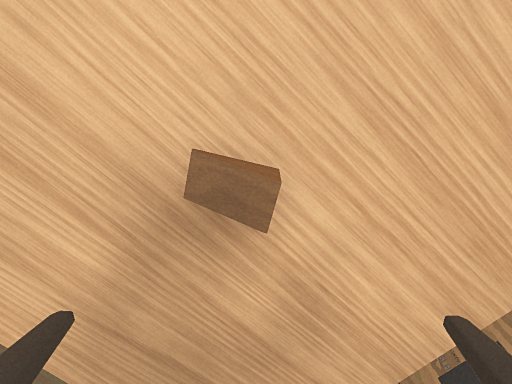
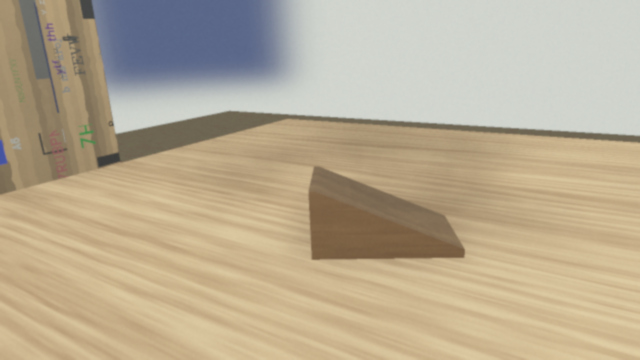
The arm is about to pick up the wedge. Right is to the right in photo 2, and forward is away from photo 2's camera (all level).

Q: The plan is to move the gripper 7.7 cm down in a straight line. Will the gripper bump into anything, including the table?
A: No.
